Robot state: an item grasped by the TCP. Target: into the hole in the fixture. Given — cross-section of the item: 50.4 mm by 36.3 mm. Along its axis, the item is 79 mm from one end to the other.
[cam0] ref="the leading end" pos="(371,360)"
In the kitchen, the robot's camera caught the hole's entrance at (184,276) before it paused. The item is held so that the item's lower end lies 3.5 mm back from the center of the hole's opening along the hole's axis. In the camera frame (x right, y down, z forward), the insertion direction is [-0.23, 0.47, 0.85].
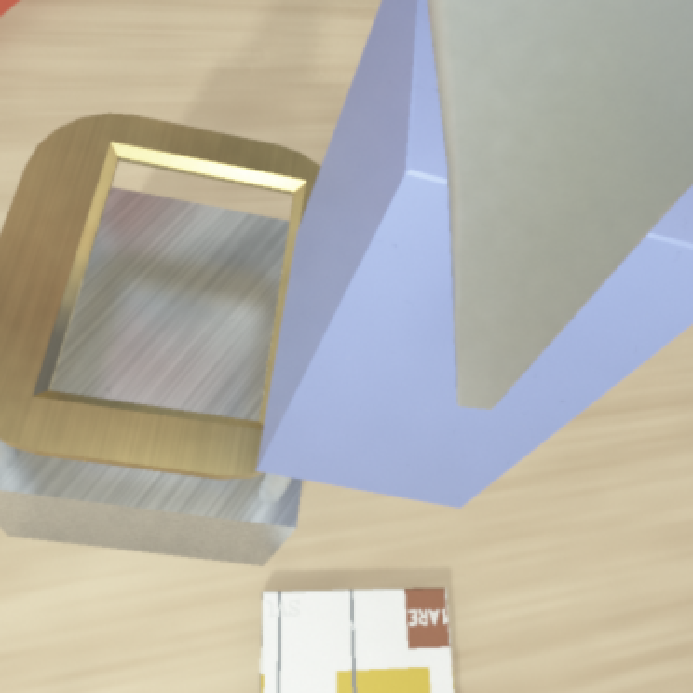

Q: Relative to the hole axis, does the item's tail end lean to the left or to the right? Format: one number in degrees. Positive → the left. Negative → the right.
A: -2

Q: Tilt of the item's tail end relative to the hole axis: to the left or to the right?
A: Right

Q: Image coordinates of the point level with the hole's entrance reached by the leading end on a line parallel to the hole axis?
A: (367,366)

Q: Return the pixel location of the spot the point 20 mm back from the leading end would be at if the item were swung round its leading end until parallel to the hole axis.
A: (399,317)

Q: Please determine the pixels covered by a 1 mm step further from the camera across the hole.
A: 4.7

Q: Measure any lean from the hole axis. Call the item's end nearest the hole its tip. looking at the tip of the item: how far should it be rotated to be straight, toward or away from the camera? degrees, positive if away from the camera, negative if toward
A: +6°

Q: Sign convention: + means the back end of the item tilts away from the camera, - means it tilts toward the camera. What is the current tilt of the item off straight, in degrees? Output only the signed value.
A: +6

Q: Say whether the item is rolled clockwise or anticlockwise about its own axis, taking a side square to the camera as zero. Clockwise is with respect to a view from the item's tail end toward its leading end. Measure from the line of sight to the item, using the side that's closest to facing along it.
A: Anticlockwise

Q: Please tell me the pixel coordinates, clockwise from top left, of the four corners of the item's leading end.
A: (296,233), (462,273), (459,508), (255,471)

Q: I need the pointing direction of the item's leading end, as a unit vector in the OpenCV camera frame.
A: [-0.28, 0.55, 0.79]

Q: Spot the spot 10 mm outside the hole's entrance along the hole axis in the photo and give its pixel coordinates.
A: (186,252)

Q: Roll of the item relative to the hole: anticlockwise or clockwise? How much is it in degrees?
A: Clockwise, 2°

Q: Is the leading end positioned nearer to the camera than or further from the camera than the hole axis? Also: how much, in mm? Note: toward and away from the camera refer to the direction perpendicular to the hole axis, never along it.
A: Nearer, 6.8 mm

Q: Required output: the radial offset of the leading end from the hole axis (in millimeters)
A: 39.6 mm
